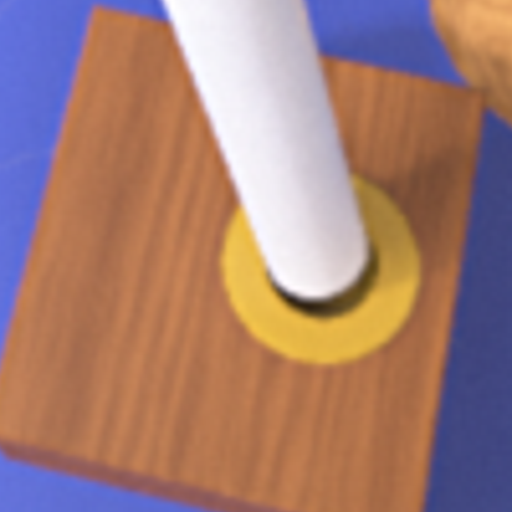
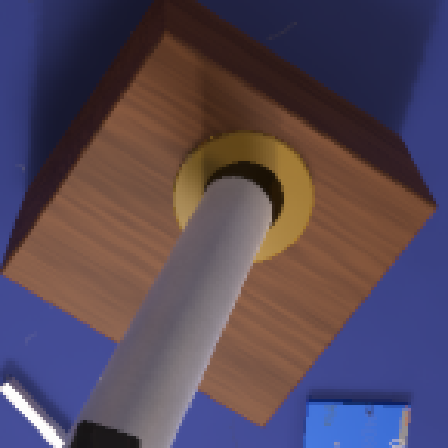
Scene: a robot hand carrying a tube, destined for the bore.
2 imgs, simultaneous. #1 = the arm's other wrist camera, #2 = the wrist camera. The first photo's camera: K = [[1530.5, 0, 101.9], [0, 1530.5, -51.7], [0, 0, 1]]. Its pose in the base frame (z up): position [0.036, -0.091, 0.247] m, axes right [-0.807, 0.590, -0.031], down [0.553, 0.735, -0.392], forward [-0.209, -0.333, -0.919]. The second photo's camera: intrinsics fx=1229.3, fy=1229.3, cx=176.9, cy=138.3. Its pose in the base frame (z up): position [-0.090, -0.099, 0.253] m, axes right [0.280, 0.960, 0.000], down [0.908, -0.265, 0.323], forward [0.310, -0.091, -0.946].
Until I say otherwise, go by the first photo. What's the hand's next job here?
Tilt the tube's rear end 12.5° right and 12.8° down in the image, pivoting on its tip. Shift the tube 1.0 mm right and 1.0 mm down in the image. Then guide it straight in.
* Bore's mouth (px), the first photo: x=321, y=262
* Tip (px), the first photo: x=315, y=249
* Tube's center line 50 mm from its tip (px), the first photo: x=251, y=49
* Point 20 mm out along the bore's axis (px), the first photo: x=338, y=228
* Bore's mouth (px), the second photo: x=243, y=199
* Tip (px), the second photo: x=236, y=209
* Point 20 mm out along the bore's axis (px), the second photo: x=249, y=243
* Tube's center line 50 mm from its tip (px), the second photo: x=154, y=372
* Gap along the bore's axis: 3.3 mm
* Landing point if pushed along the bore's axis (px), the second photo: x=236, y=202
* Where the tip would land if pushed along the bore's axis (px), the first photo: x=313, y=254
